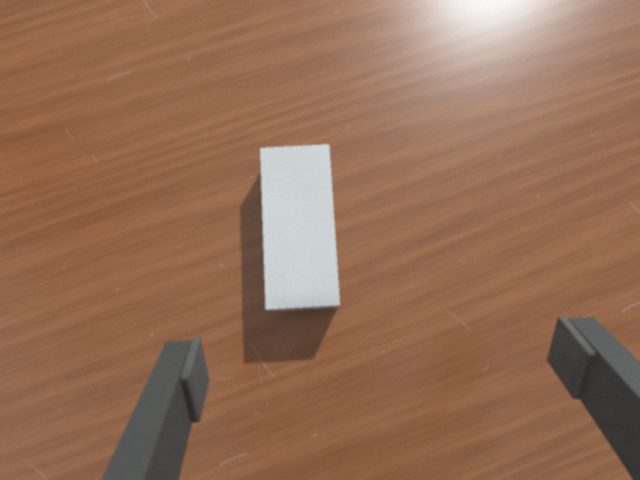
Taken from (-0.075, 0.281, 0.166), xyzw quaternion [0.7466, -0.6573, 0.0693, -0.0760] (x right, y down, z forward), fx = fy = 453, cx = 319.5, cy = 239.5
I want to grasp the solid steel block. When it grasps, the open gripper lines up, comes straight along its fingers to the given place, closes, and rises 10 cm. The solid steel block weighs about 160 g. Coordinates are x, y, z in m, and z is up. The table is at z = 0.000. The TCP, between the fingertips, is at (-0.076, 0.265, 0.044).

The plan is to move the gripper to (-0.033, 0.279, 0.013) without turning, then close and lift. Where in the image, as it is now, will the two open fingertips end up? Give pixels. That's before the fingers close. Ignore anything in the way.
(208, 220) and (468, 206)

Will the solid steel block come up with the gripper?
Yes
